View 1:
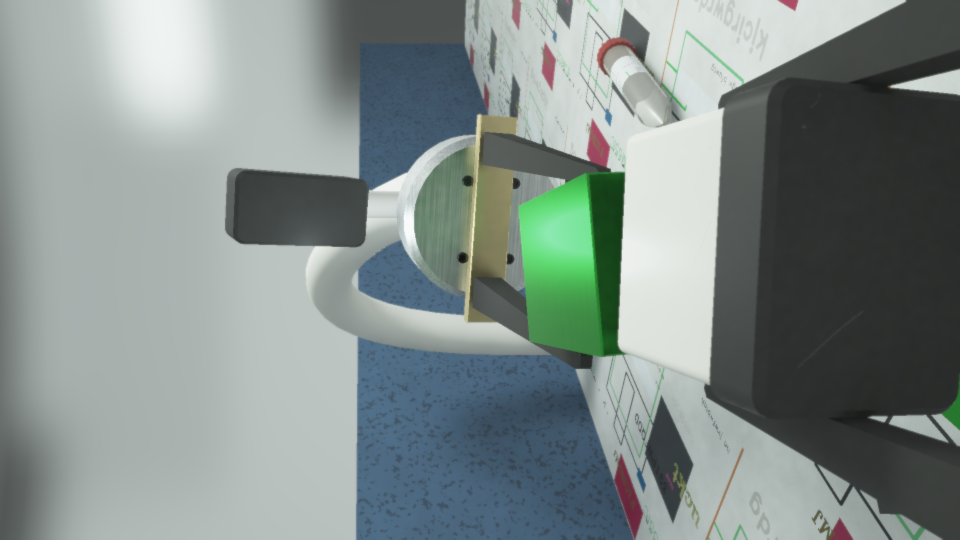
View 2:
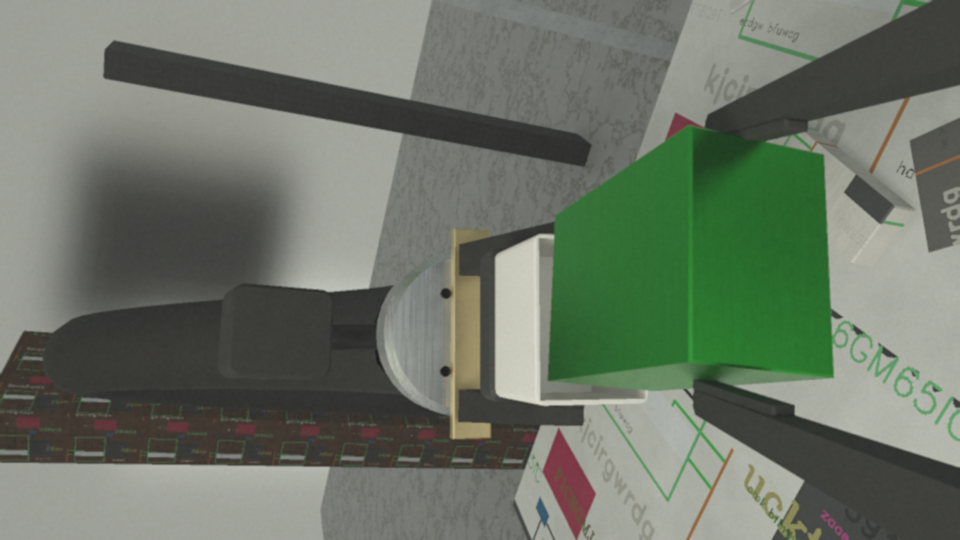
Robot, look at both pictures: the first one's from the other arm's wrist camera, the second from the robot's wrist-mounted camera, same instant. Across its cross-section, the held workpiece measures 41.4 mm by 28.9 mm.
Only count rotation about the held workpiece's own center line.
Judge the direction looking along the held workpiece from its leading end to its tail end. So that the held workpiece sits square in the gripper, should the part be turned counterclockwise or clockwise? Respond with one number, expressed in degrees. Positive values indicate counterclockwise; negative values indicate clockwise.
-6
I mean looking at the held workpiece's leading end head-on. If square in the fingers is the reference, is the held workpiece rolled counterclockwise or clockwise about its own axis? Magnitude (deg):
counterclockwise, 6 degrees
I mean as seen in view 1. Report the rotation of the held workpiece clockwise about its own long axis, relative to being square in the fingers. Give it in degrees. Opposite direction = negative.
-6
